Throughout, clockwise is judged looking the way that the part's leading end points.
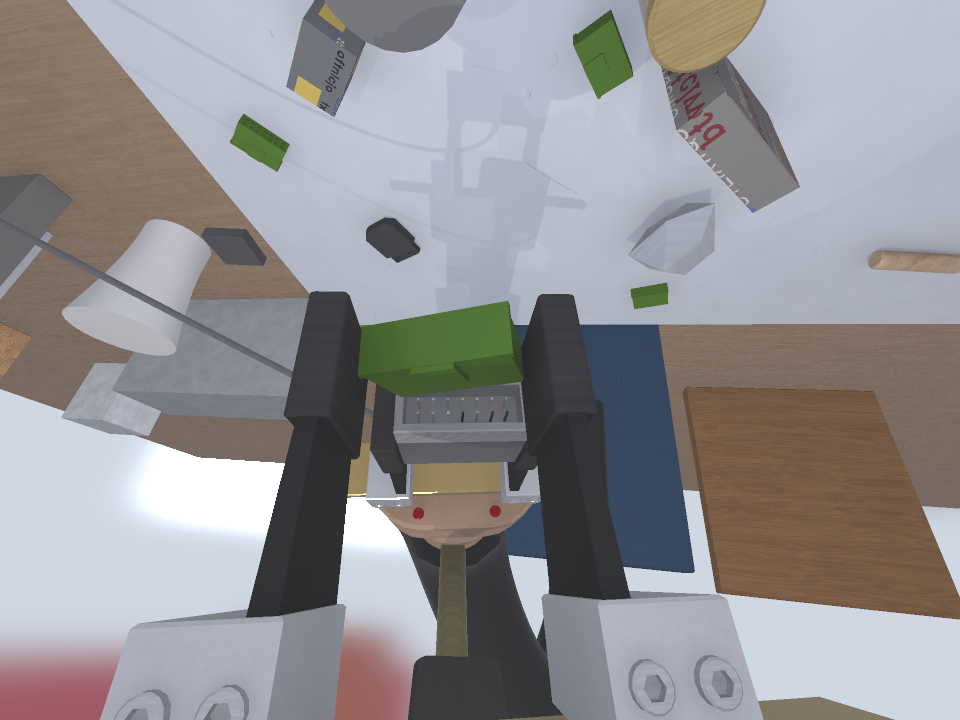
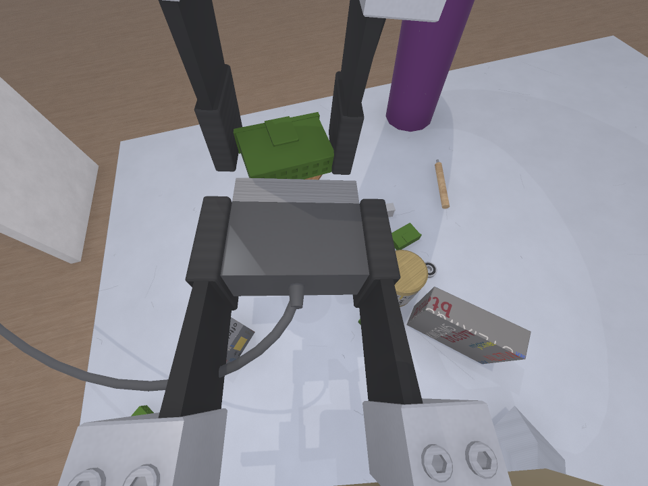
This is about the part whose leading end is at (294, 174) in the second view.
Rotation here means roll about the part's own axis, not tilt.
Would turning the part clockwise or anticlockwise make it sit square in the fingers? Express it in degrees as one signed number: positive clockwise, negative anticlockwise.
+2

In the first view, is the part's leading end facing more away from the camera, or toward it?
Away

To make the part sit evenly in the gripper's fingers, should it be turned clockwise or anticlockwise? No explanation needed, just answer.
Clockwise
